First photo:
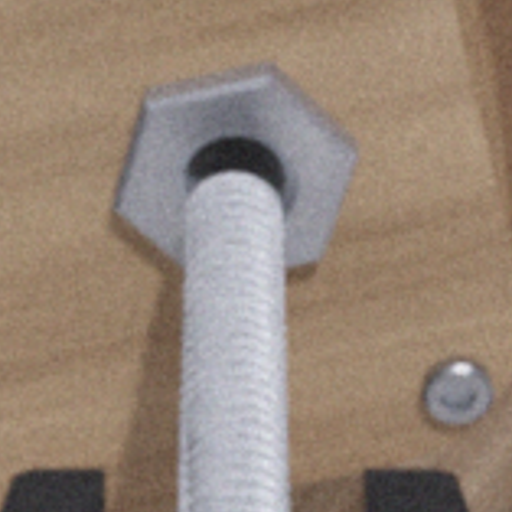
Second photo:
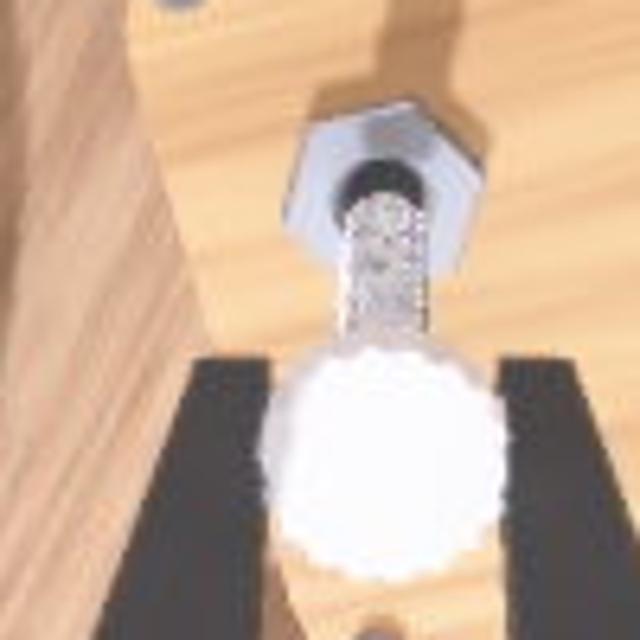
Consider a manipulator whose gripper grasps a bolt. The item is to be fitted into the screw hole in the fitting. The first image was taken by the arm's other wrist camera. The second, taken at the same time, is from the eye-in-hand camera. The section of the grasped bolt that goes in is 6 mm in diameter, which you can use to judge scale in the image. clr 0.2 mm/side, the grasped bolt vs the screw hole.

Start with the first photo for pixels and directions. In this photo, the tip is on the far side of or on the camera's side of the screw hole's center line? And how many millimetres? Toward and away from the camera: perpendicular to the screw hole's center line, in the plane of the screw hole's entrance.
camera's side, 1 mm
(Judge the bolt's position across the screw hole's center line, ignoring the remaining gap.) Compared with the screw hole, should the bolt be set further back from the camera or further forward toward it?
Further back
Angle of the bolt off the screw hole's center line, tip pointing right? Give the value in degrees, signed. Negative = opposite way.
-0.7
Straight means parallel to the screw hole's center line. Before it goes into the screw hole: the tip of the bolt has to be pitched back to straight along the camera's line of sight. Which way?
Away from the lens
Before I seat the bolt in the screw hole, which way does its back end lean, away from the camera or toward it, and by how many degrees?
Away from the camera, by 2.2 degrees.
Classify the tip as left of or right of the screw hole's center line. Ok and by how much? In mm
0 mm
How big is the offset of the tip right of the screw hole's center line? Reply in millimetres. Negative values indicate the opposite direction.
0
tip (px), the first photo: (234, 210)
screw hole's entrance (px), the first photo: (234, 186)
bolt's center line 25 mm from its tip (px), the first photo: (233, 465)
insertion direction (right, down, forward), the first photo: [0.01, -0.58, 0.81]
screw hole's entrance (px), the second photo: (383, 201)
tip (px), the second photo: (384, 230)
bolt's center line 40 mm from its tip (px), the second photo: (384, 438)
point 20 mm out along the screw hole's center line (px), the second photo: (387, 300)
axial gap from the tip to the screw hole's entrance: 4 mm
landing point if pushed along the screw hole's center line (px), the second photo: (383, 211)
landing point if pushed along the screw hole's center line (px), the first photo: (234, 175)
